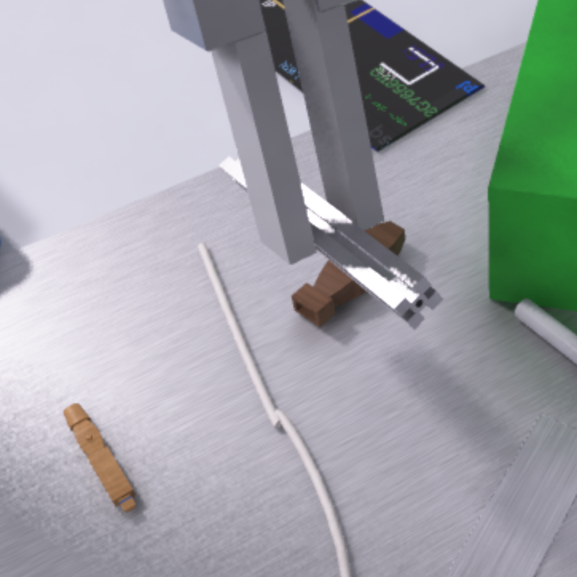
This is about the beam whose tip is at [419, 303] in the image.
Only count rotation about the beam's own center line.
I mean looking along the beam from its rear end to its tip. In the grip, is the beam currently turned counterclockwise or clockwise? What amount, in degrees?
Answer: Clockwise, 25.8°
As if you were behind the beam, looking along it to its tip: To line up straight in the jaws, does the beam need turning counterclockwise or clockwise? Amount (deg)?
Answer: Counterclockwise, 25.8°
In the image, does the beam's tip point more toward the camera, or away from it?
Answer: Toward
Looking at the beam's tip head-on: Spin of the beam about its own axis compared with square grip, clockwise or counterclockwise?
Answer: Counterclockwise
